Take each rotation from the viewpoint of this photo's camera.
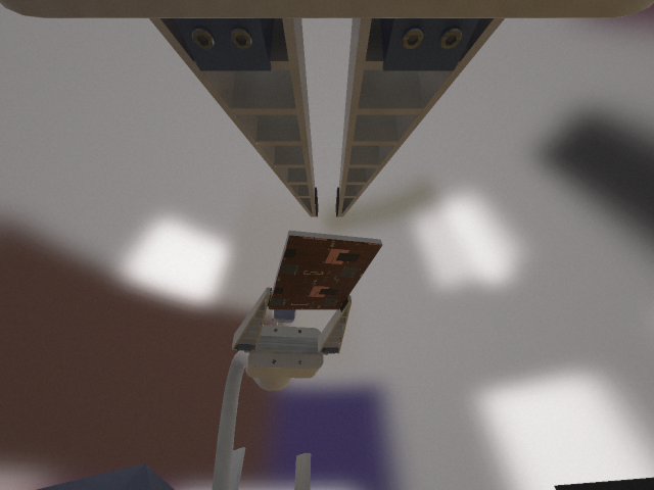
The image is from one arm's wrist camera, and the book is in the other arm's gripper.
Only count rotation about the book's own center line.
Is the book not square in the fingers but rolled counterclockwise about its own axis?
Yes
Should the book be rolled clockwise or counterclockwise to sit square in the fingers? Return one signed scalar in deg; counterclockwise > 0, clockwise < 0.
-5
